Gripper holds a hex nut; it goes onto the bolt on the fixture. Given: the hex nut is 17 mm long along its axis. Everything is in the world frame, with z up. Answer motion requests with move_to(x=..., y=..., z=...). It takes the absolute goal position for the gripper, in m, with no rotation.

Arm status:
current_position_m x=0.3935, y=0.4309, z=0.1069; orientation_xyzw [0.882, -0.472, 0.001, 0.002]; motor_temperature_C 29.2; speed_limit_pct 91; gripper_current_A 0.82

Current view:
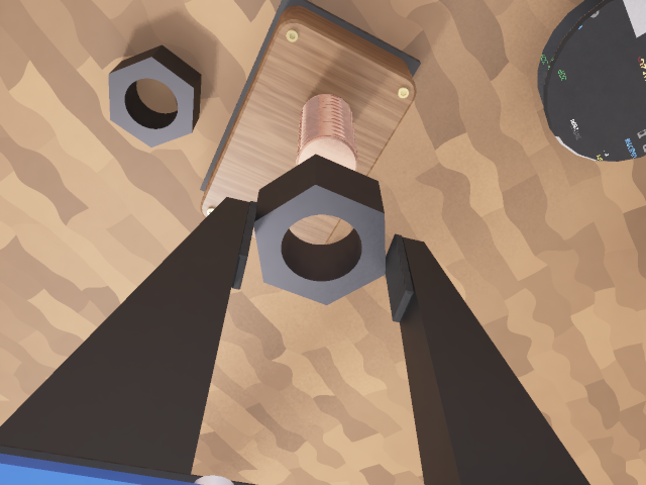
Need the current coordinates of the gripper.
x=0.3935, y=0.4309, z=0.1069
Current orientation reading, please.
[0.882, -0.472, 0.001, 0.002]
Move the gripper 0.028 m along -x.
move_to(x=0.3655, y=0.4309, z=0.1069)
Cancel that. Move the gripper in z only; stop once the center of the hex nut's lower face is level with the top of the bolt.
move_to(x=0.3935, y=0.4309, z=0.0798)
